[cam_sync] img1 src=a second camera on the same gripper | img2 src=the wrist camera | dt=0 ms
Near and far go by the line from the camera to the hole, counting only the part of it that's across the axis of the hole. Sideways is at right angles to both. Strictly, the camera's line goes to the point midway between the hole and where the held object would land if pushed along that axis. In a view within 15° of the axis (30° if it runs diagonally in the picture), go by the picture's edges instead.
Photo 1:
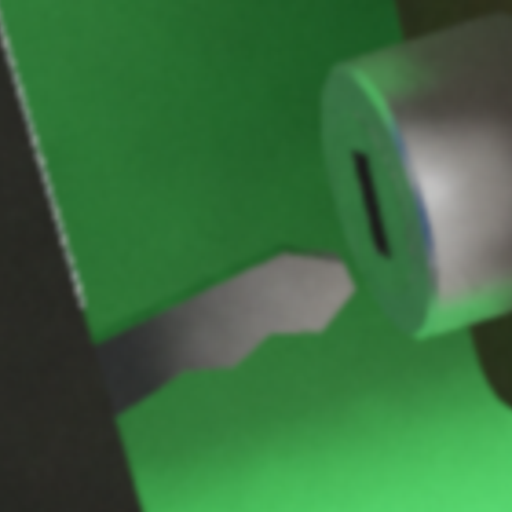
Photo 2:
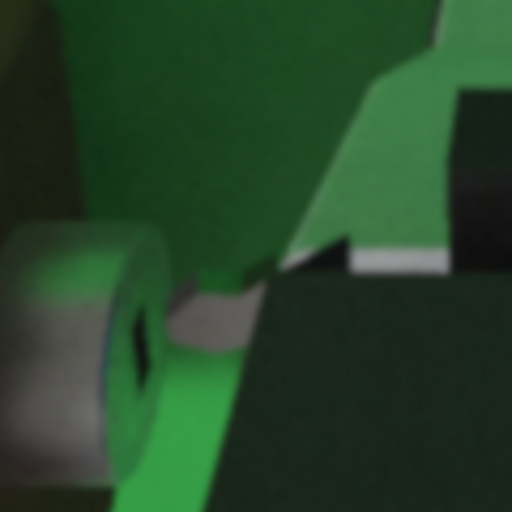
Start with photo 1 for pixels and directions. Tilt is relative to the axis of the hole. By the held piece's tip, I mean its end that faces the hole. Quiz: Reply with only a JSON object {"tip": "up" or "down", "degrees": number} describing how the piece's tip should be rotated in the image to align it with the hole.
{"tip": "down", "degrees": 8}
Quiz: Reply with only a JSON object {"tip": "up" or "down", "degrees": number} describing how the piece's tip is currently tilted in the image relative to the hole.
{"tip": "up", "degrees": 8}
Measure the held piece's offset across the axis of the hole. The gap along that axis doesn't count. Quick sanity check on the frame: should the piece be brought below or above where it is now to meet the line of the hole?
Above
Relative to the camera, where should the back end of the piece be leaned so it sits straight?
Toward the camera
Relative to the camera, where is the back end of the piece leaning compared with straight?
Away from the camera
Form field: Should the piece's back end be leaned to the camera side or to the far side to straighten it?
The back end should be leaned 13° to the camera side.
